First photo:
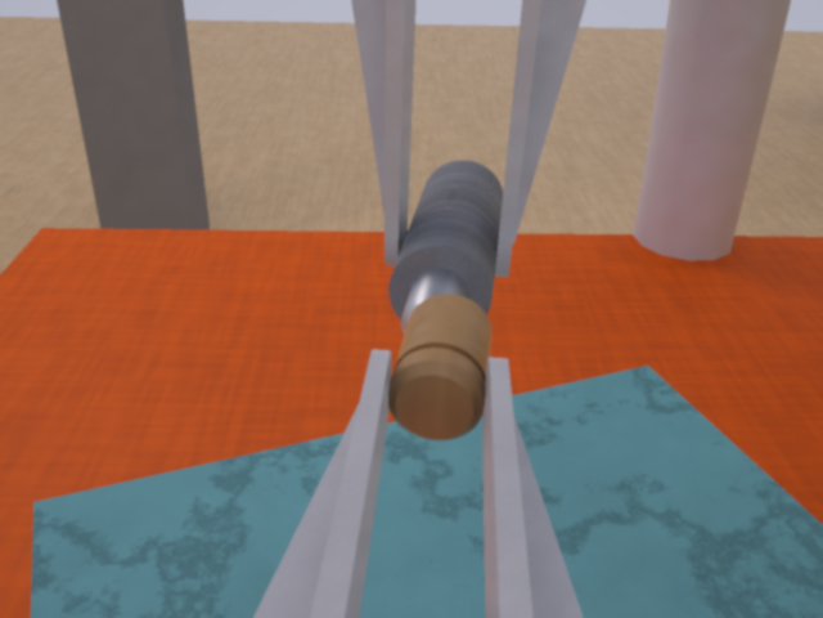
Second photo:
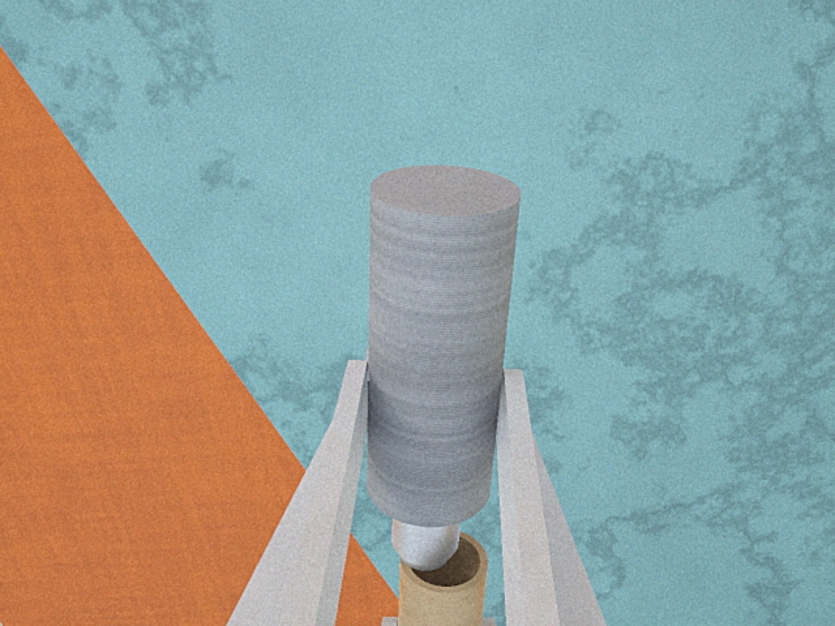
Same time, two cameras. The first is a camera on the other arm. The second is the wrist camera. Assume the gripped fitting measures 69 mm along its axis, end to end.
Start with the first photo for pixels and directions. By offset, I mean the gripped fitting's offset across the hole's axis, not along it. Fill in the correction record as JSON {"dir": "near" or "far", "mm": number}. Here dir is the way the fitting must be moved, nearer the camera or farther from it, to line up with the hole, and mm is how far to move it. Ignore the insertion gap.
{"dir": "near", "mm": 1.5}
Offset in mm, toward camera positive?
-1.5 mm
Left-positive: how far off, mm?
3.4 mm
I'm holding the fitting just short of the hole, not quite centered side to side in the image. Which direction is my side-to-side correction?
Rightward.
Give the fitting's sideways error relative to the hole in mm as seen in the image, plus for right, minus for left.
-3.4 mm
